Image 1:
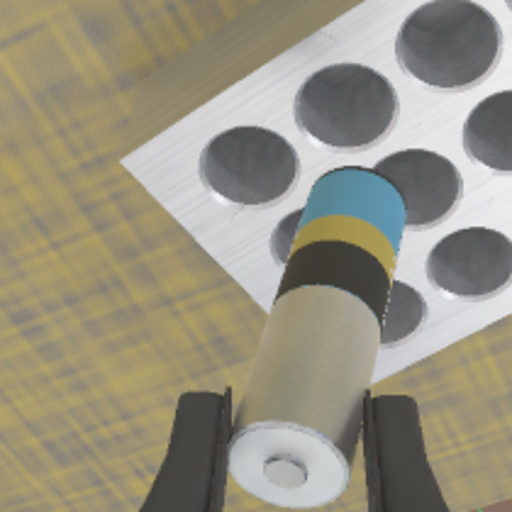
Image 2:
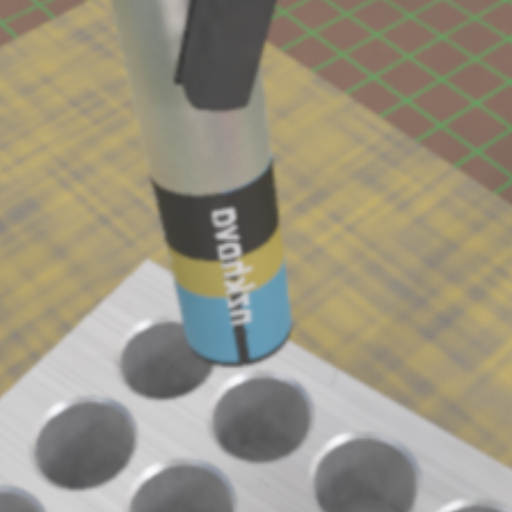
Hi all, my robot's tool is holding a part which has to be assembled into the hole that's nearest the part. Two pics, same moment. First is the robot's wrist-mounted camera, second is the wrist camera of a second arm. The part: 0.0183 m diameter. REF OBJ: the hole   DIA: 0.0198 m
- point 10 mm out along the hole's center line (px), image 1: (347, 135)
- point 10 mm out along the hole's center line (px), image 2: (257, 387)
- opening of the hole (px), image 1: (346, 109)
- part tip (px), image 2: (239, 331)
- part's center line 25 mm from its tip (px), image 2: (219, 212)
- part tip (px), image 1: (357, 206)
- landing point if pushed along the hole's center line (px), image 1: (353, 119)
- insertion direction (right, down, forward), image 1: [0.02, -0.62, 0.78]
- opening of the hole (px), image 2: (260, 415)
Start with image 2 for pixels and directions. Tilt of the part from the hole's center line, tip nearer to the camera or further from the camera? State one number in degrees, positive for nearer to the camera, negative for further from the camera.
10
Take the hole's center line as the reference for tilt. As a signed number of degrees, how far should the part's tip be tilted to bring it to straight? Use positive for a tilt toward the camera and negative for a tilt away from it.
-10°
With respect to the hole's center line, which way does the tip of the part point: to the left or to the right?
right
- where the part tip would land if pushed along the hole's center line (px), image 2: (251, 424)
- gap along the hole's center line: 30.9 mm
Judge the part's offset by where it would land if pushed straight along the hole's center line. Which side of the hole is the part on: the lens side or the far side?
the lens side
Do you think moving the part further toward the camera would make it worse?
Yes
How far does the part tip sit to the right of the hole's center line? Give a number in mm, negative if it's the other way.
-2.1
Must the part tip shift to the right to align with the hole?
yes
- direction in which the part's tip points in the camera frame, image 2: [0.09, 0.71, 0.69]
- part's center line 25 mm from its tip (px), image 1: (334, 291)
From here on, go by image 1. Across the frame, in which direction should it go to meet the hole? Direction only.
left
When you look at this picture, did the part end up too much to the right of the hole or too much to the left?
right
